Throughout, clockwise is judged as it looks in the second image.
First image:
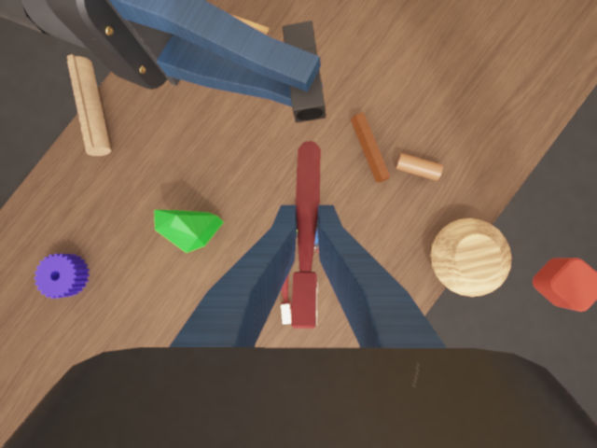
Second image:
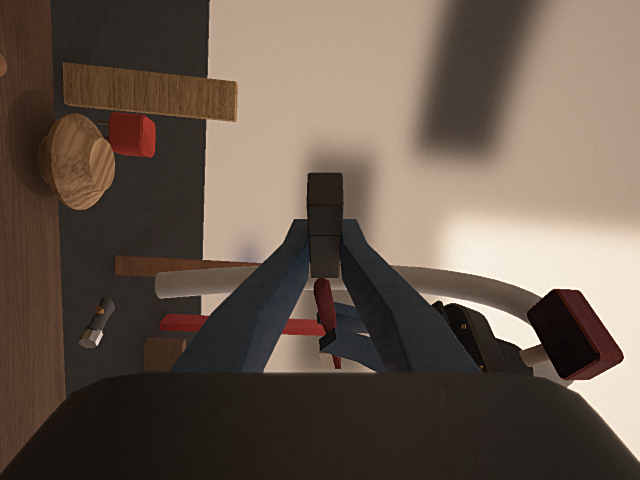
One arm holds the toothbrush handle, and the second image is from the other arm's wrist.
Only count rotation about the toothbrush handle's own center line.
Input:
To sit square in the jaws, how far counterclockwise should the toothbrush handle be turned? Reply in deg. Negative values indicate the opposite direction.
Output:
9
